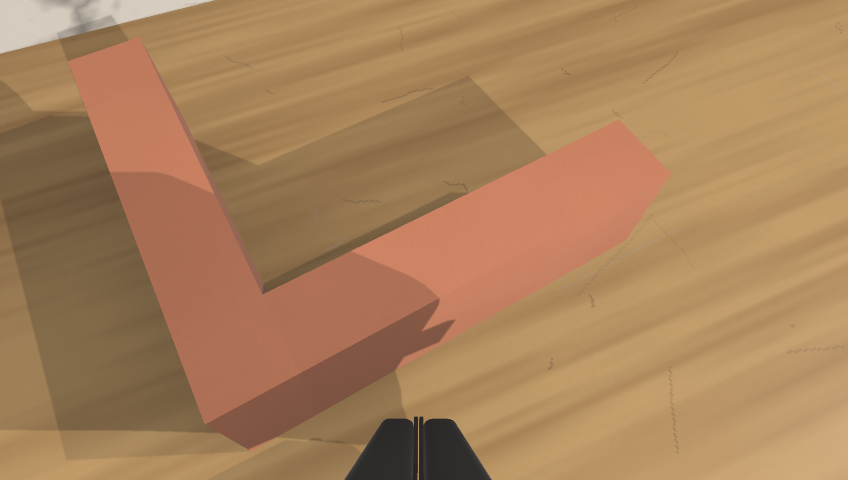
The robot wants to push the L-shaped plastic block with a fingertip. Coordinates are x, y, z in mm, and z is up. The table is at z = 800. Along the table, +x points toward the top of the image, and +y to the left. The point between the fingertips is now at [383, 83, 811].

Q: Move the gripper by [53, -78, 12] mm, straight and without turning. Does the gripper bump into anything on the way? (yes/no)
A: no
